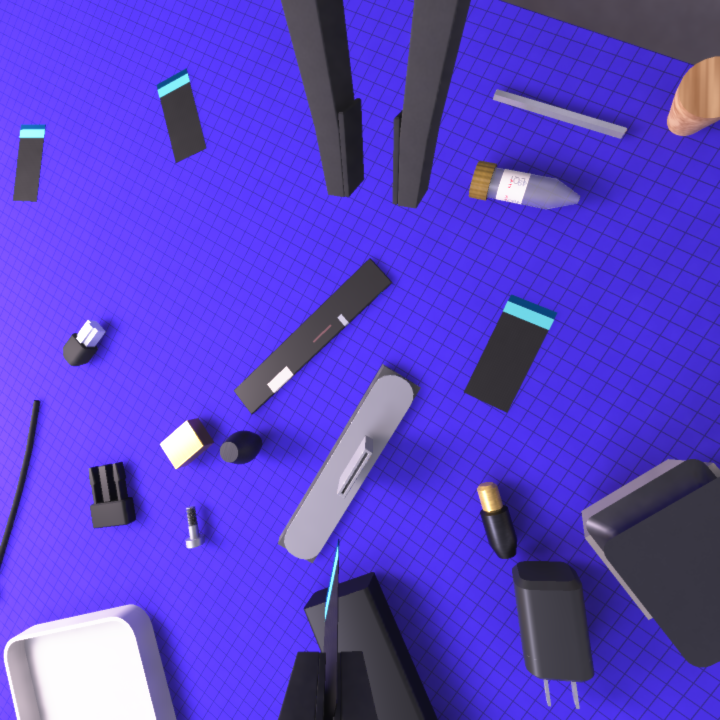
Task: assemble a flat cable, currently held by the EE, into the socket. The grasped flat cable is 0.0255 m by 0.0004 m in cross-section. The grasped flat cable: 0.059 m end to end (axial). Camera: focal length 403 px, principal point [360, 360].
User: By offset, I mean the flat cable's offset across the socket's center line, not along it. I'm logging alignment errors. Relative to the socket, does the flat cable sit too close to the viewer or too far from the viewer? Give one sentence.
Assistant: It sits too far from the viewer.

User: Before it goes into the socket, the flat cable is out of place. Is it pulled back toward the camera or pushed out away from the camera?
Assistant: Pushed out

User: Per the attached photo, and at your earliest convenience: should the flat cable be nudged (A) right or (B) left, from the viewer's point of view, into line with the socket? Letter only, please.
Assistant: A

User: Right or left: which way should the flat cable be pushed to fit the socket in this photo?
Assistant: It should be pushed to the right.

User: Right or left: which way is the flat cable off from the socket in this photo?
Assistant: It's off to the left.

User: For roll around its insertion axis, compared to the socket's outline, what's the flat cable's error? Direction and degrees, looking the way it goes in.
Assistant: Counterclockwise 19°

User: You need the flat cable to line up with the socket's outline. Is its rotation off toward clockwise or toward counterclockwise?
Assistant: It's off toward counterclockwise.

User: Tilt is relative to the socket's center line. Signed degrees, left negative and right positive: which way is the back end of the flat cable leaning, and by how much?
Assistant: +5°

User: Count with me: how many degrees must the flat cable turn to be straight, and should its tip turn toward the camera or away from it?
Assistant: 2 degrees, away from the camera.

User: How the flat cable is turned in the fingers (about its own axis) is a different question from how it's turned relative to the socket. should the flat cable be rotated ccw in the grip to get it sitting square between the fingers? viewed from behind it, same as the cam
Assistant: yes
